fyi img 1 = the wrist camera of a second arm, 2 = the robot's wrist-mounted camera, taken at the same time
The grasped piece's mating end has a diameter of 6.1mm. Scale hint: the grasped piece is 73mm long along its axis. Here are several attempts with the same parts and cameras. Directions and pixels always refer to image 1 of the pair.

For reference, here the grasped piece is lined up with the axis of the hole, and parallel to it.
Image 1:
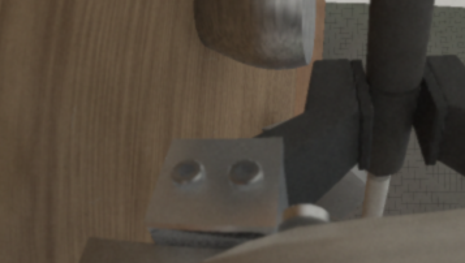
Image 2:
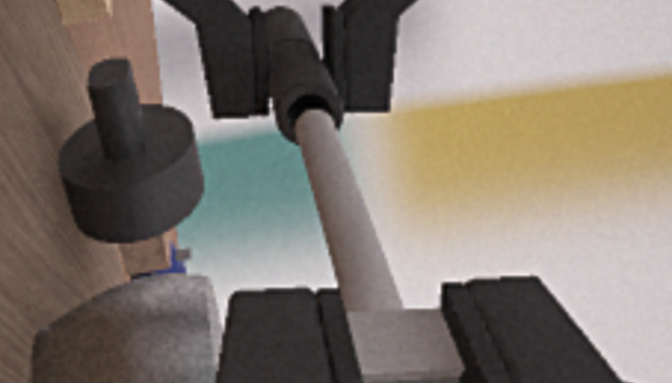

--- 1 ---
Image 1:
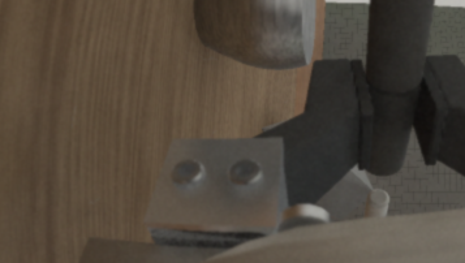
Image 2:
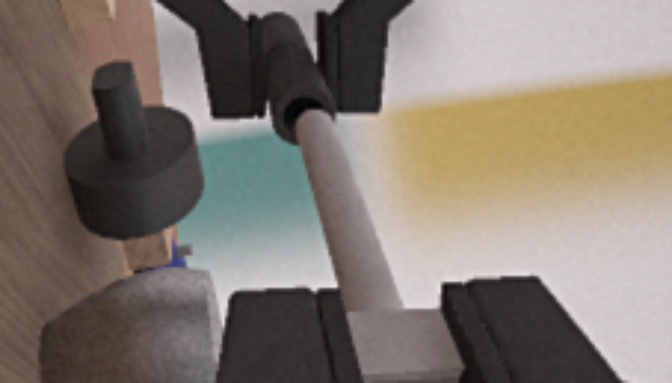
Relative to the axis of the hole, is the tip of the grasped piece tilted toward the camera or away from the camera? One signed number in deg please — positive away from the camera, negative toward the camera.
0
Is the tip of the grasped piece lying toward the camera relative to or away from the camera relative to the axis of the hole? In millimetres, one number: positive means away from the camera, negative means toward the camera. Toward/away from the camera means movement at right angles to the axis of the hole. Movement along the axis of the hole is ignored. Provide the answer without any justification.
-3.0
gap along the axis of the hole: 13.2 mm
